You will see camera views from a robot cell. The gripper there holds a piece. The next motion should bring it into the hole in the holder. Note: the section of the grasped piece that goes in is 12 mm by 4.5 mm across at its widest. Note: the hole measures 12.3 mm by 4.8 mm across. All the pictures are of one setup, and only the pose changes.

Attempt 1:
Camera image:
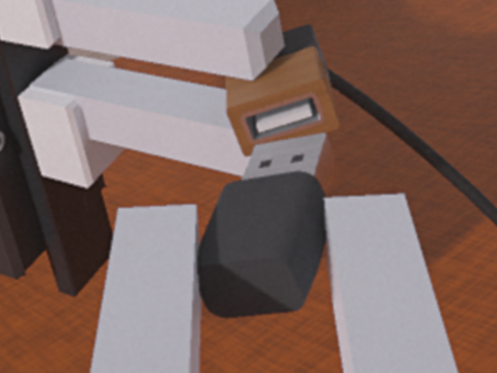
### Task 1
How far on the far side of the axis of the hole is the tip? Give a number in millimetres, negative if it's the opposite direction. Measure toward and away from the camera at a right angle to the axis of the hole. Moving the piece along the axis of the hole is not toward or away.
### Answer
-4.3
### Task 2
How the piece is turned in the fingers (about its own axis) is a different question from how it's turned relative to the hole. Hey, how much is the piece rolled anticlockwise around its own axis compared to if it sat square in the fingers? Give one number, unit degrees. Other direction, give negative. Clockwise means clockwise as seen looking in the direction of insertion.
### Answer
+20
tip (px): (295, 150)
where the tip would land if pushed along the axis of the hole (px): (288, 95)
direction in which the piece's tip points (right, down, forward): [0.29, -0.42, 0.86]

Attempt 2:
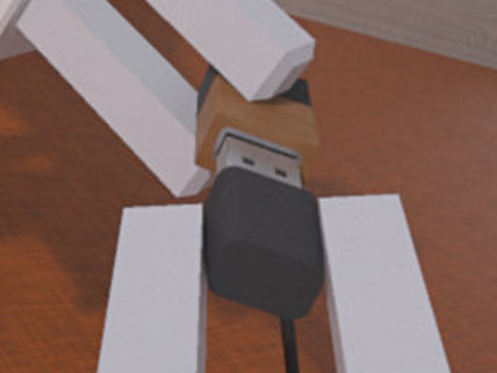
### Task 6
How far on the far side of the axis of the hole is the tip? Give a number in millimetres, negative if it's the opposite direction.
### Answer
-0.1
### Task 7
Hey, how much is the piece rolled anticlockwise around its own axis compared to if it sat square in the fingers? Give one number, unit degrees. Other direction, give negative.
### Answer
-25
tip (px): (257, 159)
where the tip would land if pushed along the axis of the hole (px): (257, 156)
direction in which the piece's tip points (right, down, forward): [0.01, -0.30, 0.95]
